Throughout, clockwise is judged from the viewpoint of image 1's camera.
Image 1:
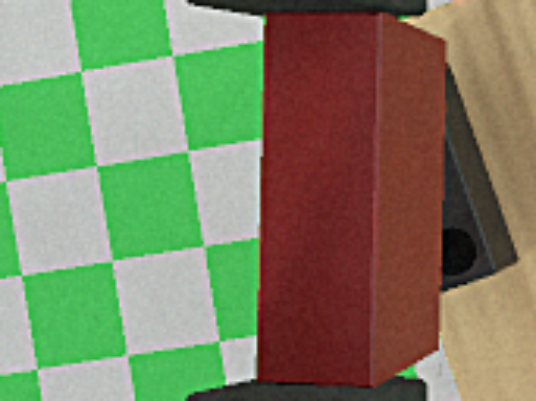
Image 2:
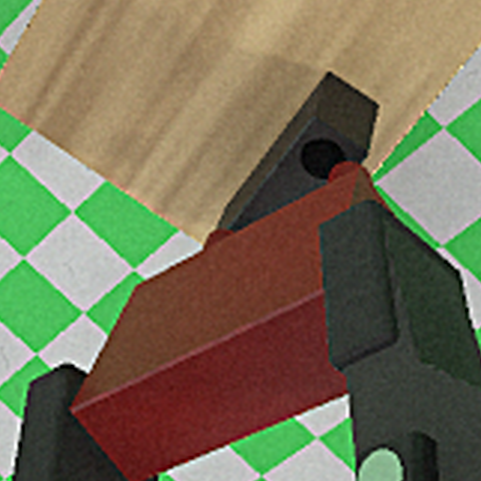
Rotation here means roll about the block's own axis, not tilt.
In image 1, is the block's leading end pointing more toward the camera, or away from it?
away
